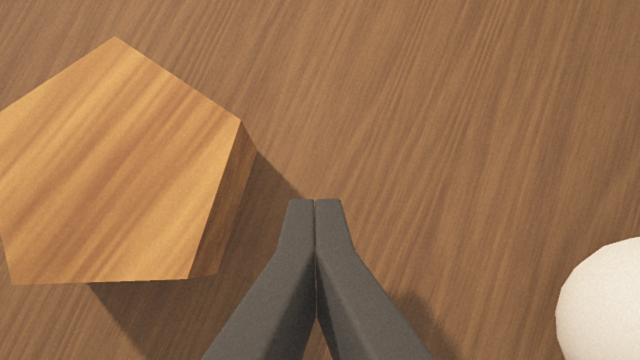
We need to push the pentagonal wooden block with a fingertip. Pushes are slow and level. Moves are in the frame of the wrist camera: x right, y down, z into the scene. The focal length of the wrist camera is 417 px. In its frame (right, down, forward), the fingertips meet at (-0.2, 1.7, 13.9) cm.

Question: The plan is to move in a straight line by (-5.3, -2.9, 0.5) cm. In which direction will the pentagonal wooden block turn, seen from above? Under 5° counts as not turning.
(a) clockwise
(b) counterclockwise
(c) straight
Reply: b

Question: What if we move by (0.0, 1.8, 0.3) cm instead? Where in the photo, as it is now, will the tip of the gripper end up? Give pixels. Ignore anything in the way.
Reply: (315, 284)

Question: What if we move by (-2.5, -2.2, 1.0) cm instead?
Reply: (244, 164)

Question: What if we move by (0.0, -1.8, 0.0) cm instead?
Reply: (315, 177)
